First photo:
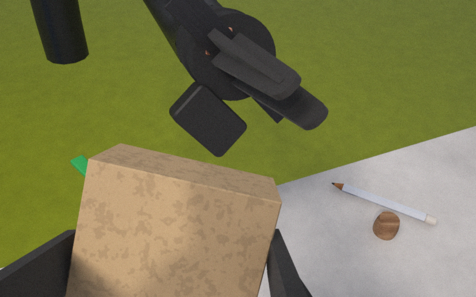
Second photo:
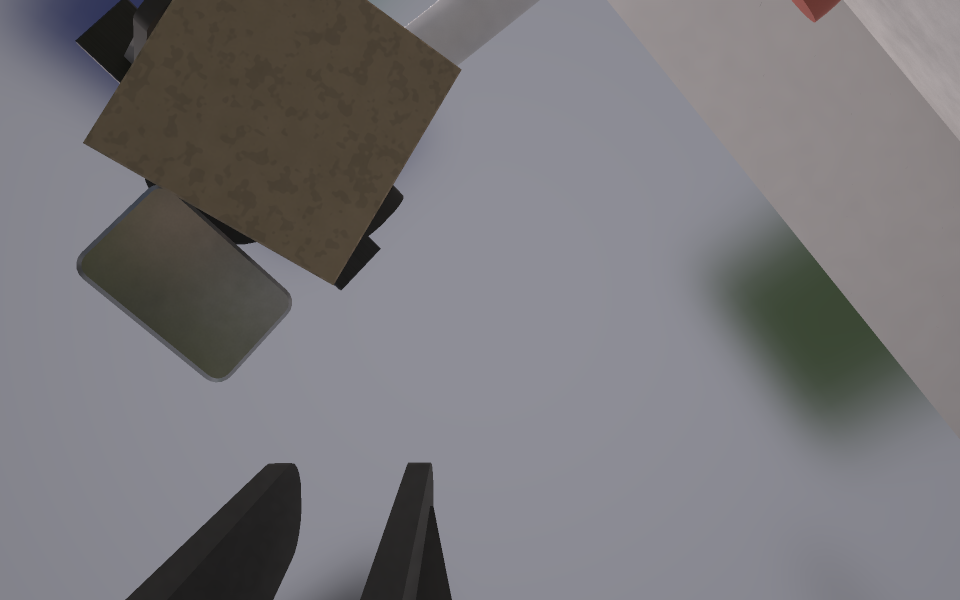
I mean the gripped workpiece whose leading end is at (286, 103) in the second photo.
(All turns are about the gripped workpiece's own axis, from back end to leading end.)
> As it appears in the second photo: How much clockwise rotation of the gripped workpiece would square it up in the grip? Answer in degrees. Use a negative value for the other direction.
13.4

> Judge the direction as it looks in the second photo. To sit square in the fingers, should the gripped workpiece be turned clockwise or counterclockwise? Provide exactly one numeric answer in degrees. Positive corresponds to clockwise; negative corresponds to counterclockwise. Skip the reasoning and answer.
13.4

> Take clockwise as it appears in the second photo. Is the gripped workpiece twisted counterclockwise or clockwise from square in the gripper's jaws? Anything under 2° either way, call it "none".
Counterclockwise

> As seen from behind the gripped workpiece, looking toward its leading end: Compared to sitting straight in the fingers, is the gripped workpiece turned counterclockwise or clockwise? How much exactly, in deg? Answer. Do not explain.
13.4° clockwise
